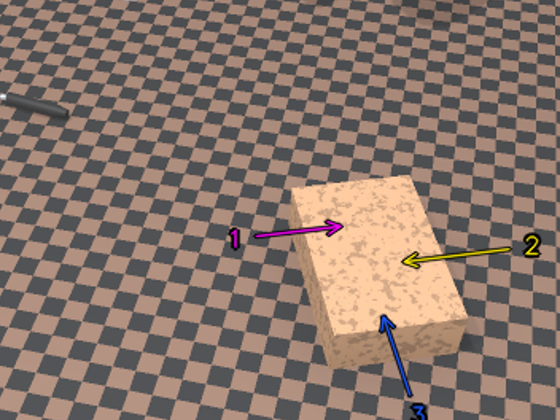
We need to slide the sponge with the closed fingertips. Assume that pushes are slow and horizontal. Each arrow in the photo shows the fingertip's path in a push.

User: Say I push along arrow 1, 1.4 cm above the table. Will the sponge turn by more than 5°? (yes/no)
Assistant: yes

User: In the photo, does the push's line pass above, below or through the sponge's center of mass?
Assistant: Above it

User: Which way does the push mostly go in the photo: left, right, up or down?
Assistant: right
